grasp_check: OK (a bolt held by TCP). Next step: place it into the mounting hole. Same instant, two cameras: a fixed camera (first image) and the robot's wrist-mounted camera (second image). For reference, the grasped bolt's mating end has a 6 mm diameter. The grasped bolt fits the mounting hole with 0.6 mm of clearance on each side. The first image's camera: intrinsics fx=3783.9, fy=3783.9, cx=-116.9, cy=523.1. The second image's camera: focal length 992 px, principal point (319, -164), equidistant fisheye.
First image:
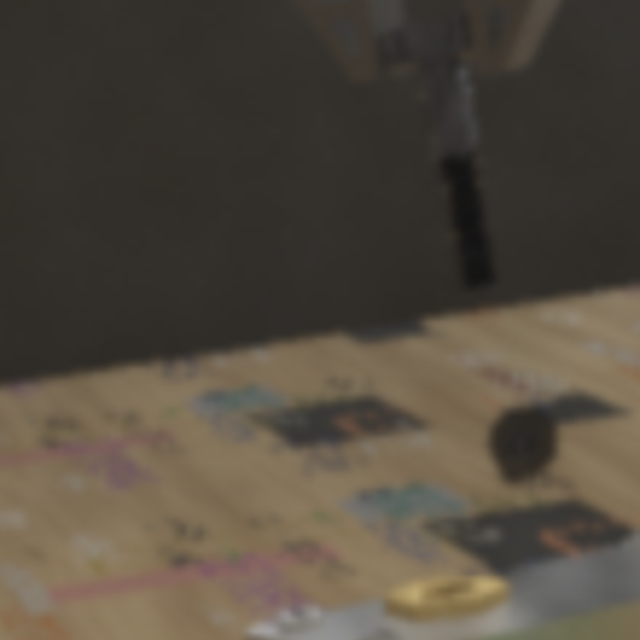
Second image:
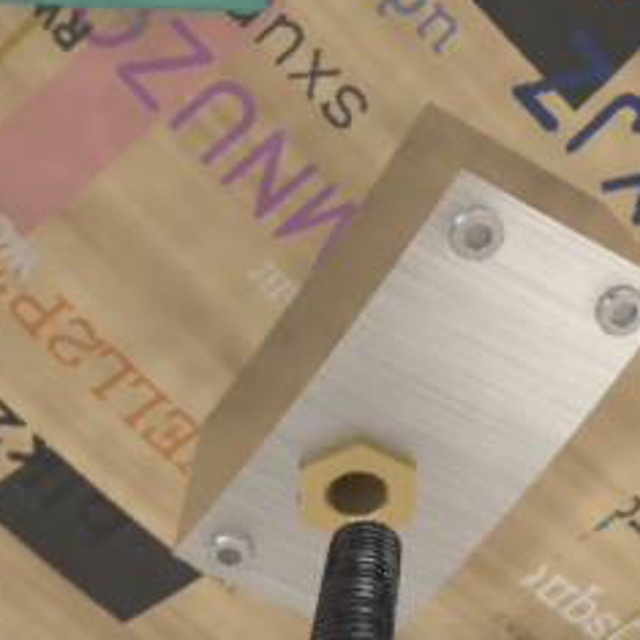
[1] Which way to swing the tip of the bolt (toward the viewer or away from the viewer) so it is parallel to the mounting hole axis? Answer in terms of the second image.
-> toward

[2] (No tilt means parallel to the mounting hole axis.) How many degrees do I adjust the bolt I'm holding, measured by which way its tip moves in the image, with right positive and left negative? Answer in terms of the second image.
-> -6.4°

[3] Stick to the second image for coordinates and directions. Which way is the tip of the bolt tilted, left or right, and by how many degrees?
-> Right, 6.4 degrees

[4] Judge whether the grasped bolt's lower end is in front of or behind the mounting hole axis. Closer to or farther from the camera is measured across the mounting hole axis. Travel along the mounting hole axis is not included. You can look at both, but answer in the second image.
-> in front
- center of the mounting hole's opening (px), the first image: (445, 589)
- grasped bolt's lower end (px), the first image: (481, 290)
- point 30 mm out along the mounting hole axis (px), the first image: (417, 360)
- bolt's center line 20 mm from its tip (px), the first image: (453, 141)
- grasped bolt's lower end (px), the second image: (365, 546)
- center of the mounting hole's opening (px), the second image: (357, 496)
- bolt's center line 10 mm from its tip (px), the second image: (355, 615)
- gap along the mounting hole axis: 35.6 mm
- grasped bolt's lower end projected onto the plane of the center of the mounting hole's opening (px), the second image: (352, 357)
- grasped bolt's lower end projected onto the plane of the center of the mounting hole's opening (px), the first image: (512, 554)
